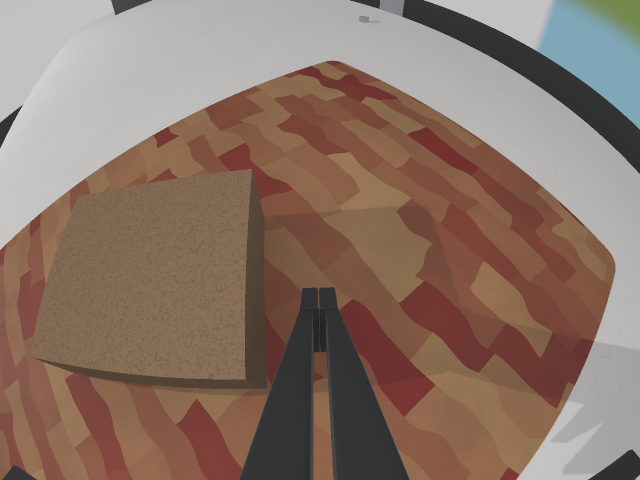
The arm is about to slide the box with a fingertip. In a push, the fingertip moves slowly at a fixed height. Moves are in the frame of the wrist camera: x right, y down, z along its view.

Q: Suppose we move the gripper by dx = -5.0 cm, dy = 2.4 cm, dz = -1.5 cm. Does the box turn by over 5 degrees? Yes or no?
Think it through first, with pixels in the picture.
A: The push goes from (319, 308) to (183, 374).
In the picture, it goes mostly left.
The center of mass is at (148, 282). Projected to the push's height, it's at (159, 291).
The push's line passes below the center of mass.
Pushing left, below the center of mass, turns it clockwise.
Answer: Yes
